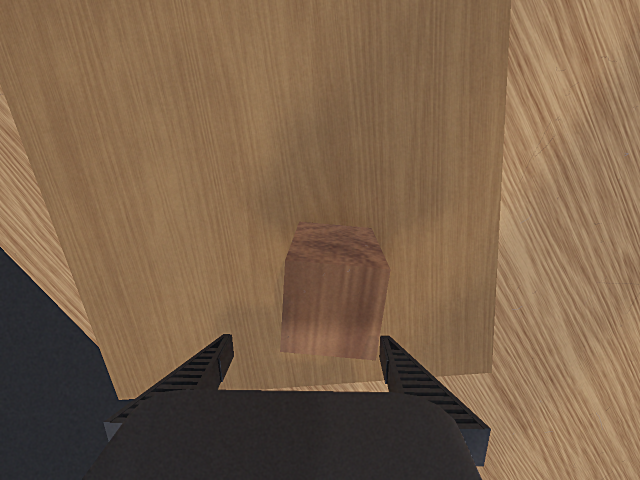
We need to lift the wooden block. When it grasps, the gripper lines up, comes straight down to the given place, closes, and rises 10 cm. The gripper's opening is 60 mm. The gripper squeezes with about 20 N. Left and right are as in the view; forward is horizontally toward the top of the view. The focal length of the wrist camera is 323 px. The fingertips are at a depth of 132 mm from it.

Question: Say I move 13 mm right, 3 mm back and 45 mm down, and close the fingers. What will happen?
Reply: It's held firmly, and lifts cleanly.

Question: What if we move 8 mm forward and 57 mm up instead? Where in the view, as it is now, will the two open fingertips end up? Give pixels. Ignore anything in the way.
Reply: (162, 461) and (417, 466)

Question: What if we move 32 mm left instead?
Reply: (155, 343) and (300, 344)

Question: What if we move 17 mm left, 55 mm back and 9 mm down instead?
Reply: (214, 428) and (335, 430)

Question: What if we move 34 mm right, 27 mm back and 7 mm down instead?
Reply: (316, 388) and (449, 390)

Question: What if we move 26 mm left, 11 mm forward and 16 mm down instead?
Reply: (185, 301) and (318, 302)

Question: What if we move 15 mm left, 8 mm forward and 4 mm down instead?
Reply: (197, 323) and (341, 324)

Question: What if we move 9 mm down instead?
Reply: (239, 331) and (376, 333)
